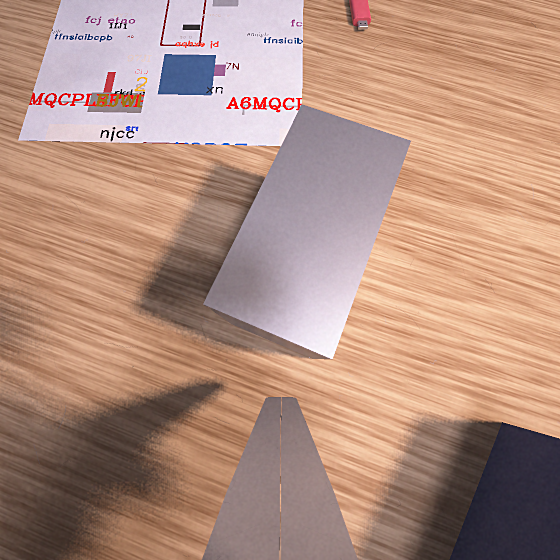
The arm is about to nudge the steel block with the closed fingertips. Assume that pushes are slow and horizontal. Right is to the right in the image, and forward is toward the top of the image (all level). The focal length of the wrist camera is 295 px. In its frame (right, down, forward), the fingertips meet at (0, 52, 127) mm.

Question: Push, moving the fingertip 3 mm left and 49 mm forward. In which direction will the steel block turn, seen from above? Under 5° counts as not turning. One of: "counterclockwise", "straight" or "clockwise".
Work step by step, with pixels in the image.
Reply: The push goes from (281, 400) to (274, 290).
In the image, it goes mostly up.
The center of mass is at (308, 246). Projected to the push's height, it's at (310, 236).
The push's line passes left of the center of mass.
Pushing up, left of the center of mass, turns it clockwise.
Answer: clockwise

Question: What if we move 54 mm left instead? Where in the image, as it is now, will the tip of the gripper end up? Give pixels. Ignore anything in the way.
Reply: (156, 400)

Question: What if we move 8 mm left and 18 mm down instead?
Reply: (265, 395)
